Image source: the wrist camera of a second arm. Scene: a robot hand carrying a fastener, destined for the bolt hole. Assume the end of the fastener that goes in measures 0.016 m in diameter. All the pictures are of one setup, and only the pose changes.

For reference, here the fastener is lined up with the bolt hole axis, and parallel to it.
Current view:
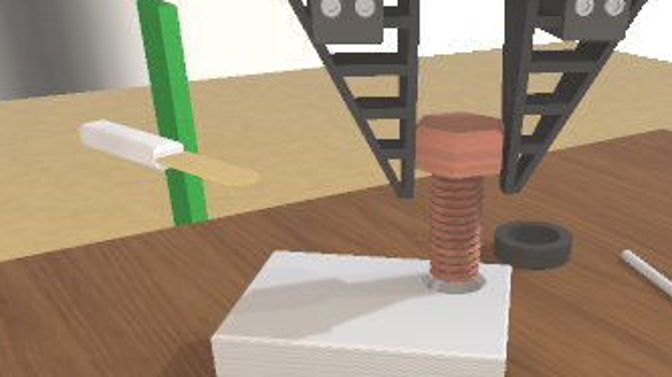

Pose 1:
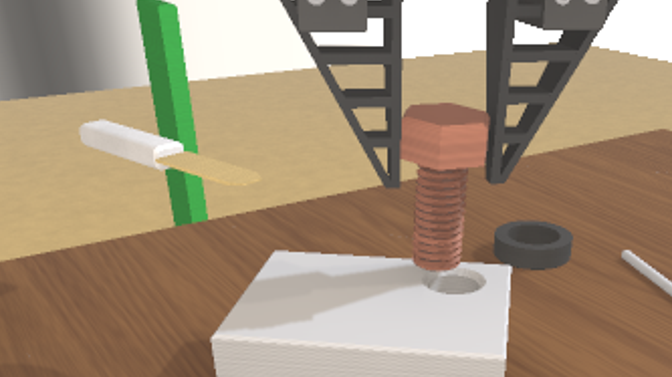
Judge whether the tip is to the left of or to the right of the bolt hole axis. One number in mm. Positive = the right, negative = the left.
-6

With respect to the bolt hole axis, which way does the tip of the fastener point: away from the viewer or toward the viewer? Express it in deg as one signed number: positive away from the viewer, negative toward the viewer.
+2

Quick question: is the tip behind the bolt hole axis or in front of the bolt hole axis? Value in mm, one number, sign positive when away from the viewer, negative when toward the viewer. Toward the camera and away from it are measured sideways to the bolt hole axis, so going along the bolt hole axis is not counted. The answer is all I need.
+6

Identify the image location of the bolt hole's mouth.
(453, 280)

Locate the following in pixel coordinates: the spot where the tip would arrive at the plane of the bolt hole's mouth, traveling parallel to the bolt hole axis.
(436, 271)

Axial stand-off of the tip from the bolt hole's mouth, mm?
4 mm

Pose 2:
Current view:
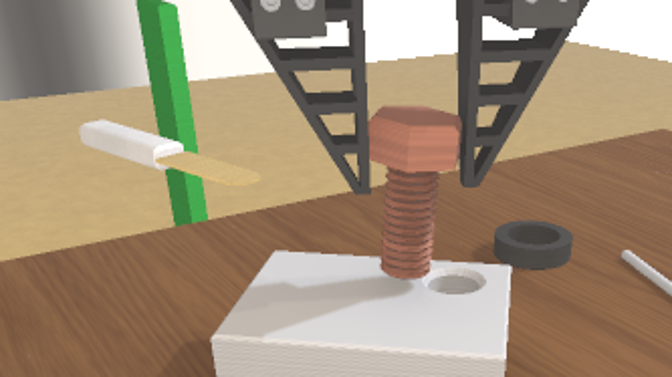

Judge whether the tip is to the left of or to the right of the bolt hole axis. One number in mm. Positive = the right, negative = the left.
-15

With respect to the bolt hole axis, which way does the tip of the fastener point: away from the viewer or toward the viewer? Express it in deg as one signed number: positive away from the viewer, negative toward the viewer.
-1

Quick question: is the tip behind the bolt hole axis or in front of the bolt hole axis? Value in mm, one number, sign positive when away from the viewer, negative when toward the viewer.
-3

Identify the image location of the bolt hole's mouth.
(453, 280)

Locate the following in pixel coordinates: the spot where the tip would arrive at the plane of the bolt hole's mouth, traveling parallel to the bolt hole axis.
(405, 283)

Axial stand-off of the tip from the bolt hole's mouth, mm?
5 mm

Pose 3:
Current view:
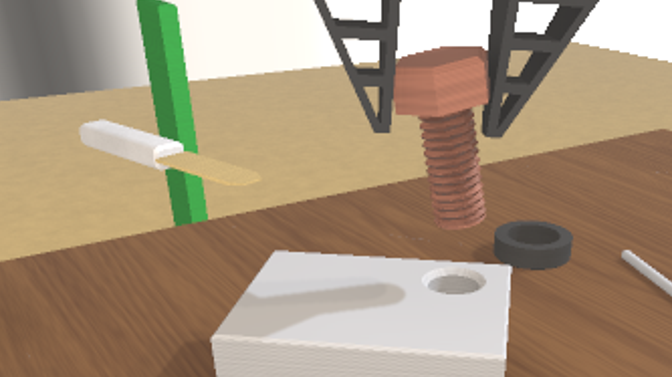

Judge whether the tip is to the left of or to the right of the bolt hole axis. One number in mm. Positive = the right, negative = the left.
+1

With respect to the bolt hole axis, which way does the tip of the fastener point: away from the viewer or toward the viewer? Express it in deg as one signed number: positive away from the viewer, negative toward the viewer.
+2

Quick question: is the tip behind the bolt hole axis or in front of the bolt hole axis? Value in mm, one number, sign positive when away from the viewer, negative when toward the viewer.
-2

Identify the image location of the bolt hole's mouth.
(453, 280)

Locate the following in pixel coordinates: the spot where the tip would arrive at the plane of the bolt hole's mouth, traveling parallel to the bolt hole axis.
(457, 283)

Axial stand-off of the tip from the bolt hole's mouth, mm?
21 mm
